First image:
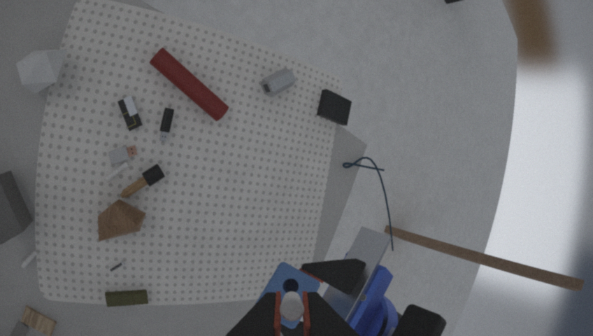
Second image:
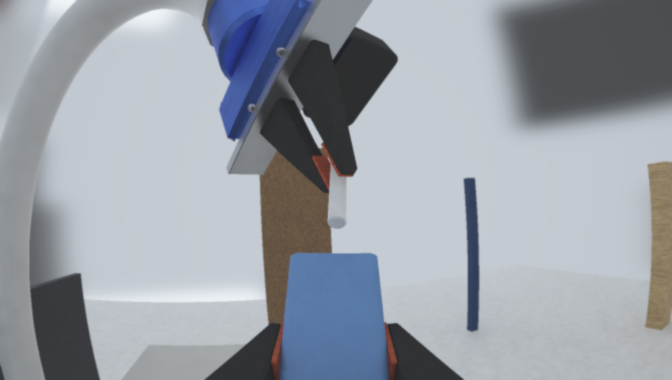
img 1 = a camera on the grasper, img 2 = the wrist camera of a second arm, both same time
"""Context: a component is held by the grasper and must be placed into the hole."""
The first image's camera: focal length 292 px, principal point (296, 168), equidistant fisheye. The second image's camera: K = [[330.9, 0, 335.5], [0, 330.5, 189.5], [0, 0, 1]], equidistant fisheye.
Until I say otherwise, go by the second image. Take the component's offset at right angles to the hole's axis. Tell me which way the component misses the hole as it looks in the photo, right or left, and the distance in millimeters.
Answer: Left, 3.3 millimeters
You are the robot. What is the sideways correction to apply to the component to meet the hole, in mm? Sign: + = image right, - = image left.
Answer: +3.3 mm
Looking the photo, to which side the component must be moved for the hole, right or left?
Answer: Right
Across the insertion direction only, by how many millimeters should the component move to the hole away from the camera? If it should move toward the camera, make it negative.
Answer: +3.7 mm
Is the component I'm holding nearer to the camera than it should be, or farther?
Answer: It's nearer than it should be.
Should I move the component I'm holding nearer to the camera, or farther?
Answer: I should move it farther.
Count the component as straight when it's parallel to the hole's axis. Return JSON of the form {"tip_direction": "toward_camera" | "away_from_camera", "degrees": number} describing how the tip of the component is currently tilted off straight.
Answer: {"tip_direction": "away_from_camera", "degrees": 3}
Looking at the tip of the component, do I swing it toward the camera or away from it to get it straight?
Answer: Toward
